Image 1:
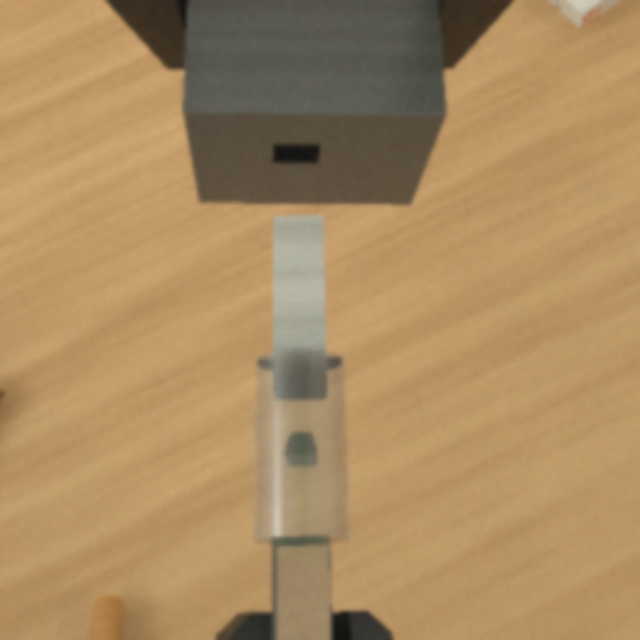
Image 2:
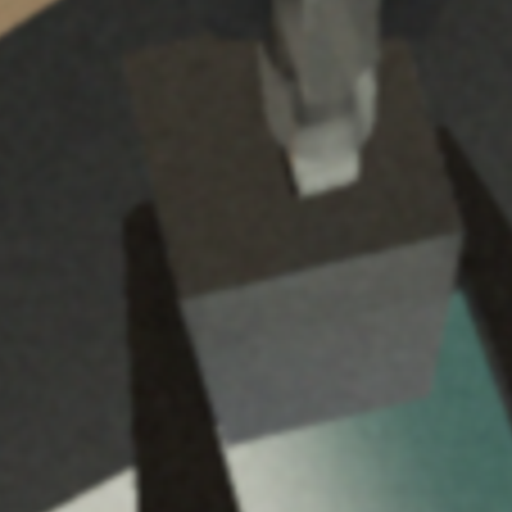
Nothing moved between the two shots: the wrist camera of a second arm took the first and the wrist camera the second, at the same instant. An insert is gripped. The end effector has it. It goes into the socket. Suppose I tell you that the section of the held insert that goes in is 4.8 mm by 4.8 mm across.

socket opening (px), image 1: [296, 153]
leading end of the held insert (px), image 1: [298, 224]
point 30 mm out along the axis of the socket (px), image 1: [296, 445]
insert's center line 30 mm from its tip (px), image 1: [302, 551]
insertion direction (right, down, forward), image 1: [-0.01, -0.92, 0.40]
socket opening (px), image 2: [313, 163]
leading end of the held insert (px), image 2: [320, 163]
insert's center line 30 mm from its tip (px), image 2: [317, 22]
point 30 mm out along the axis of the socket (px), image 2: [306, 18]
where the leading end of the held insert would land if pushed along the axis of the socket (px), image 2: [321, 200]
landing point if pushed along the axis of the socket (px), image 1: [298, 139]

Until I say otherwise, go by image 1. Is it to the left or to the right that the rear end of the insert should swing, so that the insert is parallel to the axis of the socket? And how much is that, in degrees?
0 deg

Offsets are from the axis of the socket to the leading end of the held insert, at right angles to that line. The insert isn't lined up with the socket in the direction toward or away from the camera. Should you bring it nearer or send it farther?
Farther

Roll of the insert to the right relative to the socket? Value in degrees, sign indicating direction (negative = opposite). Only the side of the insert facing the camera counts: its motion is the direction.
-3

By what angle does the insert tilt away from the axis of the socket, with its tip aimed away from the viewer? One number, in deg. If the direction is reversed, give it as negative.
+2
